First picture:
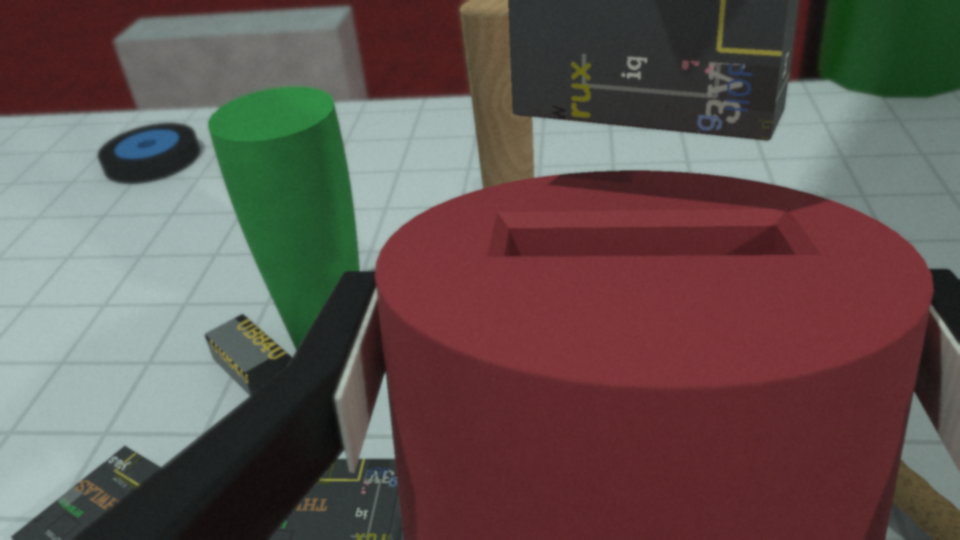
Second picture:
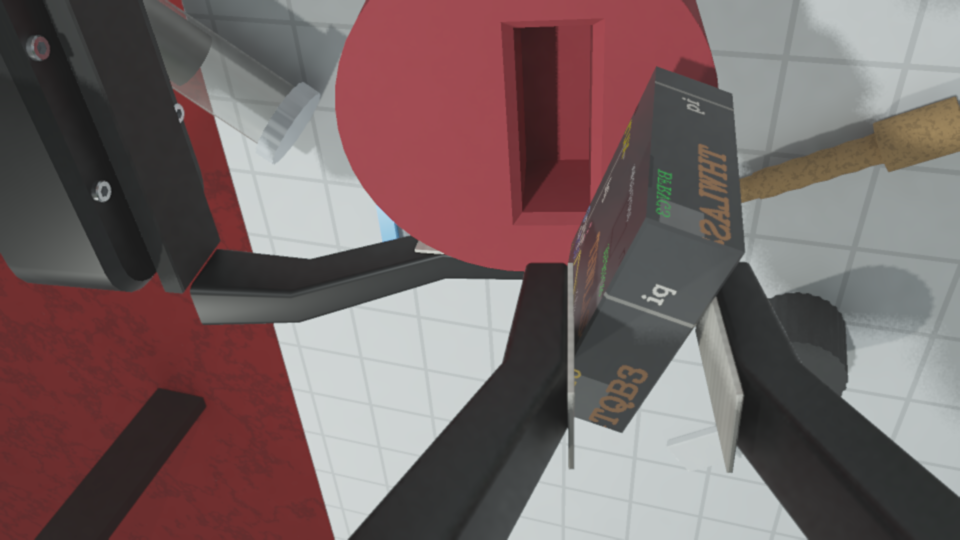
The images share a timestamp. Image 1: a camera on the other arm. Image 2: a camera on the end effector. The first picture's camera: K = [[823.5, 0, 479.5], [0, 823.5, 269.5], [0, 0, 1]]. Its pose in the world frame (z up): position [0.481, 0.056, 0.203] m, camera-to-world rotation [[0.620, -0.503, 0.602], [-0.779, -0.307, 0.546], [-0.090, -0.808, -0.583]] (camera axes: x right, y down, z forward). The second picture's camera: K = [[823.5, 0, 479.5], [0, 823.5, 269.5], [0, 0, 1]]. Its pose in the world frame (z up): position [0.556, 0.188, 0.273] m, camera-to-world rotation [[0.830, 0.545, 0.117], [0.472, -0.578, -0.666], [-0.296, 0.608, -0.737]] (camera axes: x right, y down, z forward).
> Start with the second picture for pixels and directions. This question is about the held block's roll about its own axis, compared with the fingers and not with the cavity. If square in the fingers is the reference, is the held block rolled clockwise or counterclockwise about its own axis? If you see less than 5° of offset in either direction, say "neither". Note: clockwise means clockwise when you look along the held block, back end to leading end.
clockwise
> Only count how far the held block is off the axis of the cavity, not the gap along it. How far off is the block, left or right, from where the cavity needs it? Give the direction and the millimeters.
16.3 mm right
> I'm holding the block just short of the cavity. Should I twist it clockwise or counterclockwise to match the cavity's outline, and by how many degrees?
Counterclockwise, 20 degrees.
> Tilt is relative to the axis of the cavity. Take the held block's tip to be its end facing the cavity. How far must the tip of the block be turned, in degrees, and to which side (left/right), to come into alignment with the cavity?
6 degrees, left
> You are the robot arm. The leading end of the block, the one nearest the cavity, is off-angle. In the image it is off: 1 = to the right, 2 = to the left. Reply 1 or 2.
1
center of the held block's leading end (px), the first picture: (645, 114)
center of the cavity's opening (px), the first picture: (645, 231)
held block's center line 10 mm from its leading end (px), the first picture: (648, 51)
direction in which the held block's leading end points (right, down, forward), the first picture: [0.06, 0.87, 0.50]
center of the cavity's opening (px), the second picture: (554, 131)
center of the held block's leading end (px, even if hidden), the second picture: (645, 173)
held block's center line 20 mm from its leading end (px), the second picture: (639, 241)
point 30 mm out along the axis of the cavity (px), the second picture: (551, 224)
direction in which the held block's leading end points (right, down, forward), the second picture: [0.19, -0.64, 0.75]
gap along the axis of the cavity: 0.0135 m
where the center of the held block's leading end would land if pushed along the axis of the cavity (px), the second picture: (640, 134)
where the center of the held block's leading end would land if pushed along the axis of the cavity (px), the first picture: (642, 195)
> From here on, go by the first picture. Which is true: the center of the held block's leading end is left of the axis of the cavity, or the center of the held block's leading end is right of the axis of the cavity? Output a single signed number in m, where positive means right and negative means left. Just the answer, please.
-0.0005
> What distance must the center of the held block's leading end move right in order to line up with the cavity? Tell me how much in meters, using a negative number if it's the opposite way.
0.0005
